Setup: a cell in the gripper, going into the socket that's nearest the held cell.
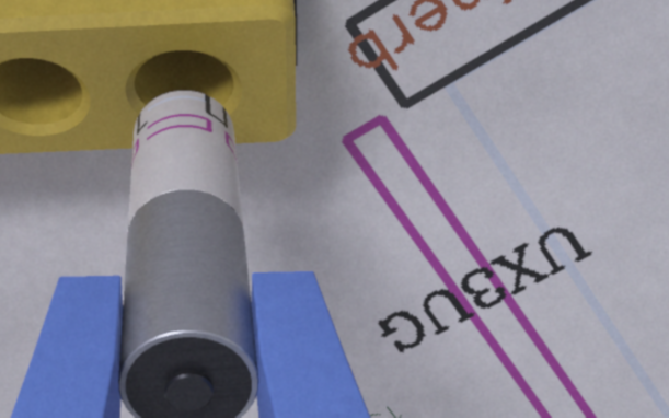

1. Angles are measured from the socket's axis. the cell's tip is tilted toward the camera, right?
no
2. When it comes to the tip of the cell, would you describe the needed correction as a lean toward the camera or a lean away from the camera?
Toward
